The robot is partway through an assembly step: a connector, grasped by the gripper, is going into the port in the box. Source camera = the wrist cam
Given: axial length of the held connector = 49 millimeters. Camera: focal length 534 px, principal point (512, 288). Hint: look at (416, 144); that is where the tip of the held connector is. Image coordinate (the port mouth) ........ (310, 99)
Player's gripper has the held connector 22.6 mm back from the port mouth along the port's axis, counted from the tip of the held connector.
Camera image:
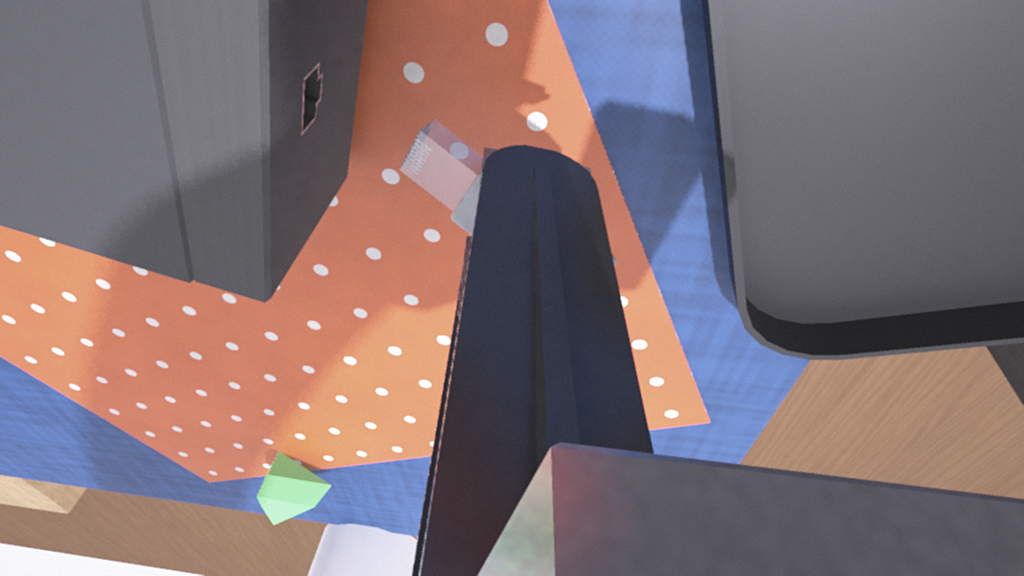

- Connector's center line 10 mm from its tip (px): (453, 173)
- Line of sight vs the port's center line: 72.8°
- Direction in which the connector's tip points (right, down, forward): [-0.79, -0.60, -0.11]
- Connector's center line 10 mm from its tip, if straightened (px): (460, 160)
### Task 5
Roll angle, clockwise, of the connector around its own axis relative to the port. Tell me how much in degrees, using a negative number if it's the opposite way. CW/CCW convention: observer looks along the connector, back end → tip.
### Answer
0.1
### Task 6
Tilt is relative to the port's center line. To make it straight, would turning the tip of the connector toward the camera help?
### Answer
Yes
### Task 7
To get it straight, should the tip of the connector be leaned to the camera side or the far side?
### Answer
Lean it 4.8° to the camera side.
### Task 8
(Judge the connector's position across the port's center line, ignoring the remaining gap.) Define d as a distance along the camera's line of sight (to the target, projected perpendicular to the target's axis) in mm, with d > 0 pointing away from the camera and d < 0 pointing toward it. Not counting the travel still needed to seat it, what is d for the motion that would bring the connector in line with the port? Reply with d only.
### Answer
-2.5
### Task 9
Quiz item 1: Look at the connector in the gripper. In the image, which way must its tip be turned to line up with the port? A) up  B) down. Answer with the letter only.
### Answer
B
